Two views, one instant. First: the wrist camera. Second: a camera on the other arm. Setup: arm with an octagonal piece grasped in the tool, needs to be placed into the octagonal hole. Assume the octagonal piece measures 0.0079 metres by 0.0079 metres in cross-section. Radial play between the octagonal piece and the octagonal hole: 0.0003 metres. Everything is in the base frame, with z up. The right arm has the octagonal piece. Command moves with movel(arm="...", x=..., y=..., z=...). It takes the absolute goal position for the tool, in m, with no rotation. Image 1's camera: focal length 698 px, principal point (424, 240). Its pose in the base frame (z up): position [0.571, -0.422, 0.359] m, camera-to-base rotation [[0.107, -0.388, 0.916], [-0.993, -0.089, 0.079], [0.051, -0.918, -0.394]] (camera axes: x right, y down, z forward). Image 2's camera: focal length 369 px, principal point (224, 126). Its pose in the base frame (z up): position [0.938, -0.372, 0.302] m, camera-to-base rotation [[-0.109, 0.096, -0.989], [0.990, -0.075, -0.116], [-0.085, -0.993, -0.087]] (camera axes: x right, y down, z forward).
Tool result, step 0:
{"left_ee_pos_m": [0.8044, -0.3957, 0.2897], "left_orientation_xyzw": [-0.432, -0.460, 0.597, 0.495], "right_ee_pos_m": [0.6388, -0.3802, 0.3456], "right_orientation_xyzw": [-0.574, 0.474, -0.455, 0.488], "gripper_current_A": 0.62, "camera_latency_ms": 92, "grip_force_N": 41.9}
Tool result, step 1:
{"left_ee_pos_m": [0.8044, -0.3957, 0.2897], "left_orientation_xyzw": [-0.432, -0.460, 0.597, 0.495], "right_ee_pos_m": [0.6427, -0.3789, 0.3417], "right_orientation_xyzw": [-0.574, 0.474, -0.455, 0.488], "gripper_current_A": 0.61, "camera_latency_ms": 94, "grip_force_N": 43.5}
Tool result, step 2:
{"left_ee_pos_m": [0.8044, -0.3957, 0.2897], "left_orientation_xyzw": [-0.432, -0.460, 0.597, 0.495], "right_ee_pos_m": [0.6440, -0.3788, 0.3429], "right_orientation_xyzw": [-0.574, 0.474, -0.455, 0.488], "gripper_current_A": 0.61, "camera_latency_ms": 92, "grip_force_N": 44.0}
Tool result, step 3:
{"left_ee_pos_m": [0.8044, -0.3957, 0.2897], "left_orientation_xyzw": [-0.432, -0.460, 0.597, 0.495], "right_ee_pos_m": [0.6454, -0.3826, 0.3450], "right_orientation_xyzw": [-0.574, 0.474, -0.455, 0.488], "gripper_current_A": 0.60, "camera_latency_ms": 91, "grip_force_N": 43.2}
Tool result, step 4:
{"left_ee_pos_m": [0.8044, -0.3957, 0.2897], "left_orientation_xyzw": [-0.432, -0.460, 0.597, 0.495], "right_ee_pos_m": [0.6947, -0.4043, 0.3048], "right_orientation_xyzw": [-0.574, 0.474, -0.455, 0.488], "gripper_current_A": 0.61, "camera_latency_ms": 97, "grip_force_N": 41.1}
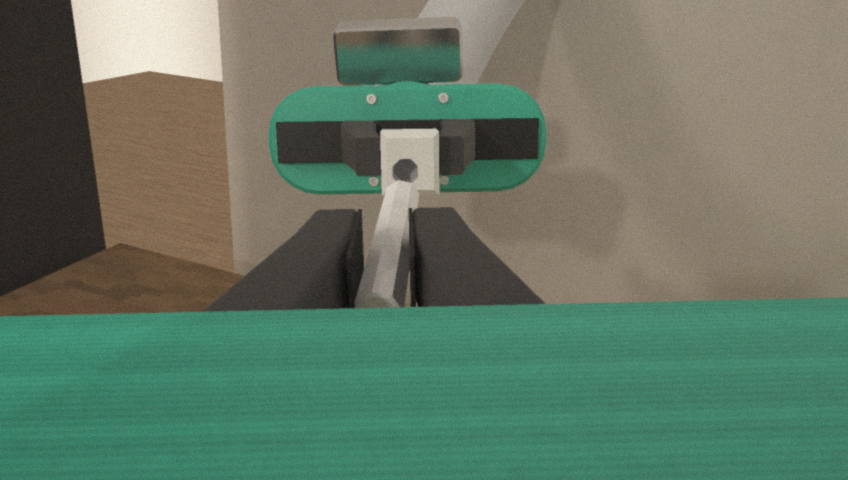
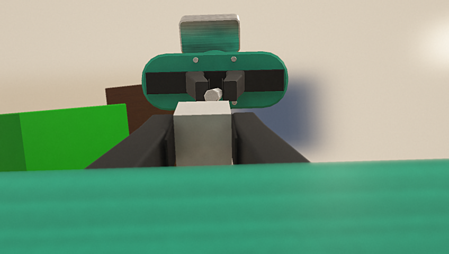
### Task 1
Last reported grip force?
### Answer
41.1 N
